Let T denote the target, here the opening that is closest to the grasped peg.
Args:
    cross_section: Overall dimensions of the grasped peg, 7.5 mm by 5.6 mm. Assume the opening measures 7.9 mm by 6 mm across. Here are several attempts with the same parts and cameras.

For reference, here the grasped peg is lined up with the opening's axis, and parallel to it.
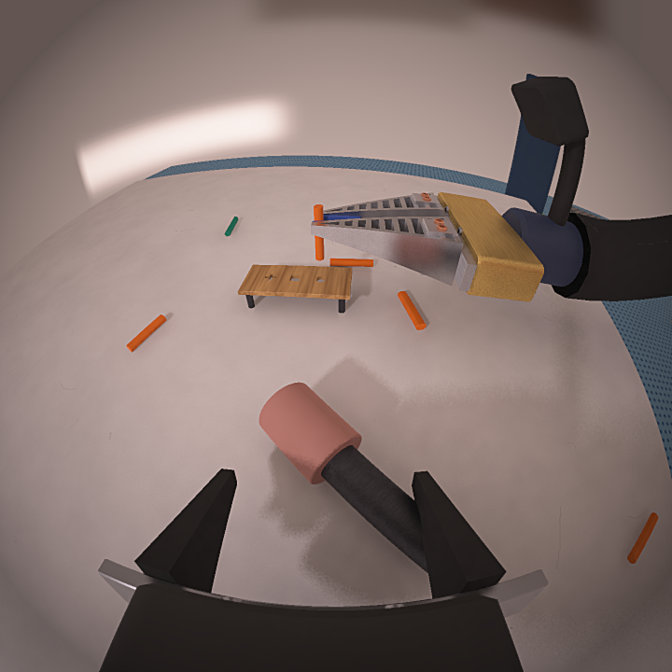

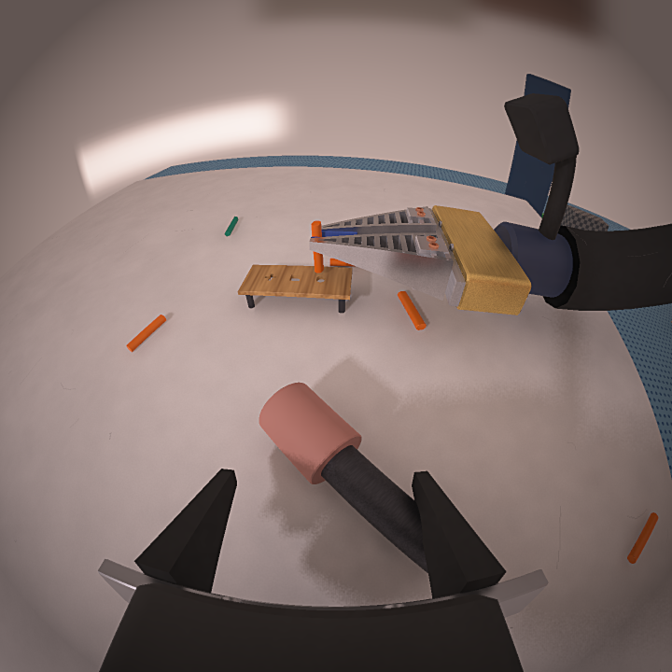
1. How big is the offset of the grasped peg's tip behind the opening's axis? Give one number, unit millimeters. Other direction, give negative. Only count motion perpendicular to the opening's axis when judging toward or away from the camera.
4

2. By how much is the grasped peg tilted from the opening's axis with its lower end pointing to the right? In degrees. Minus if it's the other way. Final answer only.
1
